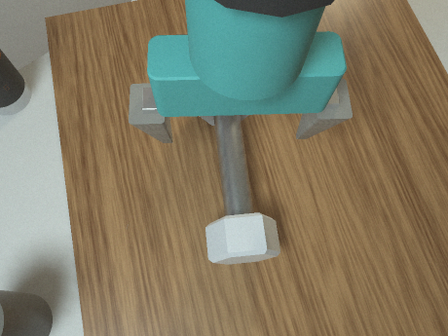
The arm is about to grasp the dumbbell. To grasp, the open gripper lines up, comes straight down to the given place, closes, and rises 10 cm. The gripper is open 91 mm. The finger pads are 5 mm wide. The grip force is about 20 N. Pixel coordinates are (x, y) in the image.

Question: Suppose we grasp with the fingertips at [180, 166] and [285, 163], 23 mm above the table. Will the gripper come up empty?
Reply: No.
